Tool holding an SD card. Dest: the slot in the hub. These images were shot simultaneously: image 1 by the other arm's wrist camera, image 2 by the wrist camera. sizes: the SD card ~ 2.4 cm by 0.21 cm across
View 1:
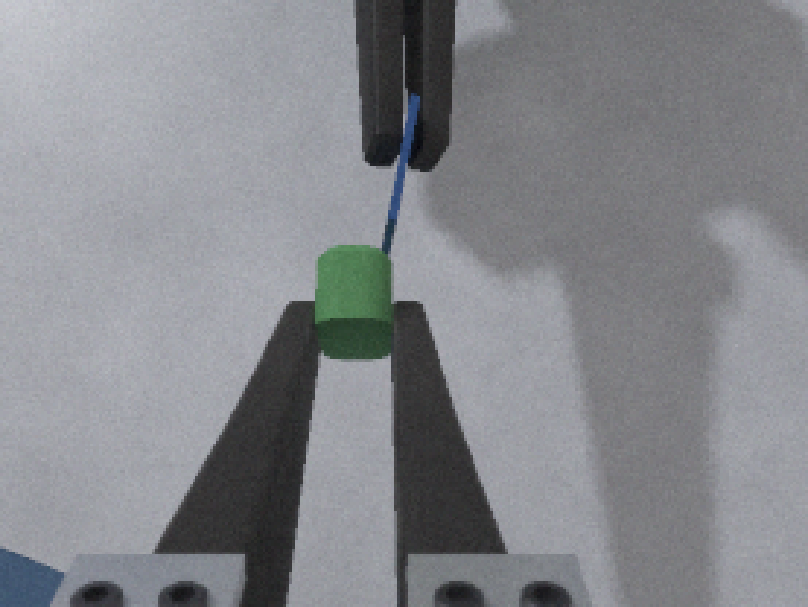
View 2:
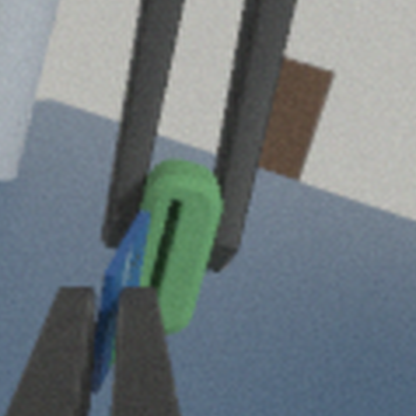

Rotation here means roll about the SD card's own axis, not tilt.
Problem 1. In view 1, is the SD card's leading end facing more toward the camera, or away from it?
Toward
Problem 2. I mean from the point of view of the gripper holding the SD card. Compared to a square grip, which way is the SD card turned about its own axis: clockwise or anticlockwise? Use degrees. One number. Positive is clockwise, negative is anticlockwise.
+7.9
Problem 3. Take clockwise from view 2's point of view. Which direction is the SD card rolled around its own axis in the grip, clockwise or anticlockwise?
Clockwise
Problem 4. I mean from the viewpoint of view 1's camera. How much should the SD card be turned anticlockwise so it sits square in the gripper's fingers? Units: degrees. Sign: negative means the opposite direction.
-7.9
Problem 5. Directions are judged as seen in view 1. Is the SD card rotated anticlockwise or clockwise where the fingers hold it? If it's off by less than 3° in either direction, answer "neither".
Anticlockwise
